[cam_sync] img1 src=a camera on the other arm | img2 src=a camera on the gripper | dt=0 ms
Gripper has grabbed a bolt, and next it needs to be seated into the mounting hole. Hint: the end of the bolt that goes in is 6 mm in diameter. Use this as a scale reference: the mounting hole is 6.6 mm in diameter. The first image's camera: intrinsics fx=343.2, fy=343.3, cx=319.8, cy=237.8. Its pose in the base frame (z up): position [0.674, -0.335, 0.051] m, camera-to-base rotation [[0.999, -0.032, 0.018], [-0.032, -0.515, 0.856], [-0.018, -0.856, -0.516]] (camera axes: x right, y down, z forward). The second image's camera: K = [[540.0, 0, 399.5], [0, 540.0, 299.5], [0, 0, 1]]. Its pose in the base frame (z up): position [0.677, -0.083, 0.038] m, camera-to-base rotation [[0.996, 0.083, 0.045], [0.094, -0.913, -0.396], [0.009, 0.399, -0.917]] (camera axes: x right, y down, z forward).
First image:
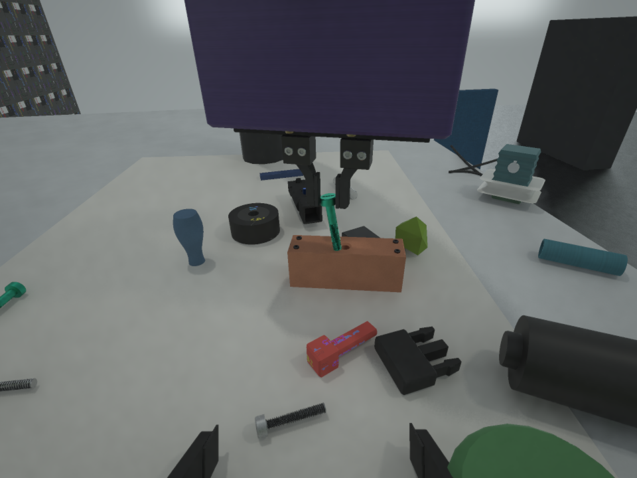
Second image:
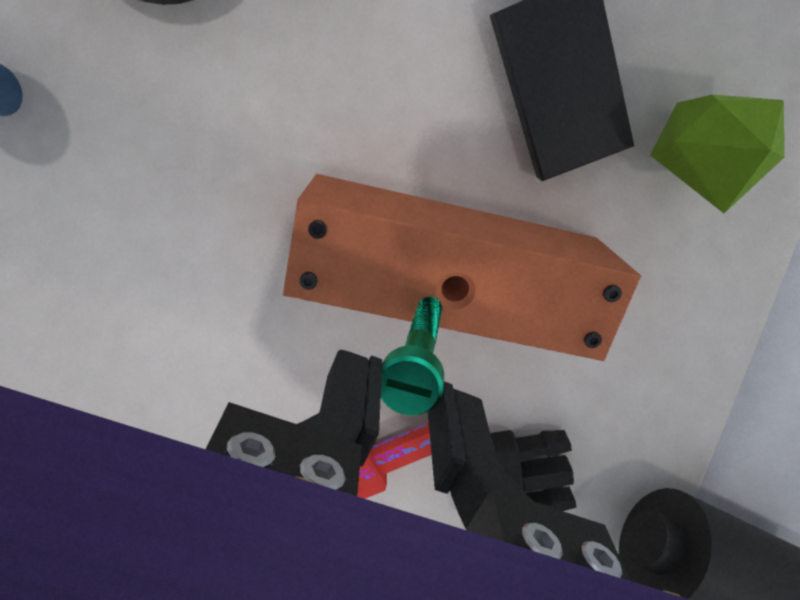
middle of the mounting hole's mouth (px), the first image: (344, 246)
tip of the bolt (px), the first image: (337, 248)
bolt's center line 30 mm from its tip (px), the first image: (330, 209)
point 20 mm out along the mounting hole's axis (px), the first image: (345, 221)
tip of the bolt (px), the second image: (430, 307)
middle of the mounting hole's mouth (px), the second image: (455, 291)
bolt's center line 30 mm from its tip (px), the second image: (415, 362)
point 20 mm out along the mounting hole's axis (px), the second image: (466, 329)
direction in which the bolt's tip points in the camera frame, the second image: [0.14, -0.33, 0.93]
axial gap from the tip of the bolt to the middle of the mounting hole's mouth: 0.6 mm
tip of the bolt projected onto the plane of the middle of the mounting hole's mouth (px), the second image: (430, 306)
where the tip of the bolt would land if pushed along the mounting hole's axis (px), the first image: (337, 249)
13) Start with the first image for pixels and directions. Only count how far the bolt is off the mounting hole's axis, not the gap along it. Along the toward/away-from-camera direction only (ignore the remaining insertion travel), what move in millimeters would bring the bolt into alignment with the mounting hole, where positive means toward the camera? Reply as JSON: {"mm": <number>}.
{"mm": -5.0}
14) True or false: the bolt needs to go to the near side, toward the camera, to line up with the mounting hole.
False
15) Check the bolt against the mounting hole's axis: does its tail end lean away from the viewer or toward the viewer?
away
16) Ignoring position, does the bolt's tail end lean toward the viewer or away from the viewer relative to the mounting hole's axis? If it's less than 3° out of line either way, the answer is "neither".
neither
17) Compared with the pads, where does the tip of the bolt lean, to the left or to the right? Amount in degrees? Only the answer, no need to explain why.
right, 10°
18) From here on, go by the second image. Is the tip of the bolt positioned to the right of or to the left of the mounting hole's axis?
left
